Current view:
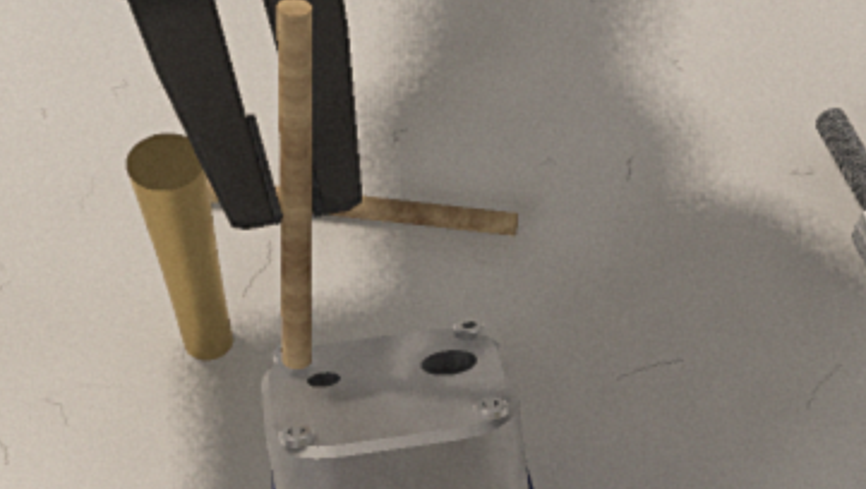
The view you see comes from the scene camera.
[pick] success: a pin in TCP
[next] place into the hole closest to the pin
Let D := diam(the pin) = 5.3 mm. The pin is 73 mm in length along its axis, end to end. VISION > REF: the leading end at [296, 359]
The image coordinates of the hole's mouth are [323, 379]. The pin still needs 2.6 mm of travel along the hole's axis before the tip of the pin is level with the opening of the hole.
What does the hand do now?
Tilt the pin's back end 7.1° to the left and 14.6° further from the camera, pivoting on its leading end. Move the pin 0.0041 m to the right and 0.0043 m nearer to the camera. Then slide it straight in.
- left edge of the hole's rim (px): [306, 382]
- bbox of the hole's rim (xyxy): [306, 372, 340, 387]
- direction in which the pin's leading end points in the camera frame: [-0.15, 0.71, 0.69]
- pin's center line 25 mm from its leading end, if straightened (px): [275, 232]
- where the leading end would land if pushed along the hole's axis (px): [299, 372]
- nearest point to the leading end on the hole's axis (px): [321, 366]
